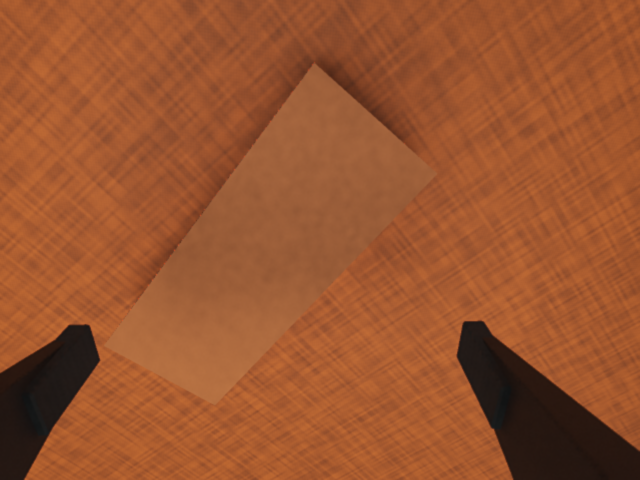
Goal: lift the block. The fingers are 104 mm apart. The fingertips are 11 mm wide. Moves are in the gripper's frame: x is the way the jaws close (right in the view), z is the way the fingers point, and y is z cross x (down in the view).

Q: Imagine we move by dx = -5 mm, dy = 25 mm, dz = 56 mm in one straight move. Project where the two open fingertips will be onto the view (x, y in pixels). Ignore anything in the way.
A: (161, 304) and (396, 302)

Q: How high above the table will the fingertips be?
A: 23 mm

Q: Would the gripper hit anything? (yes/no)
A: yes
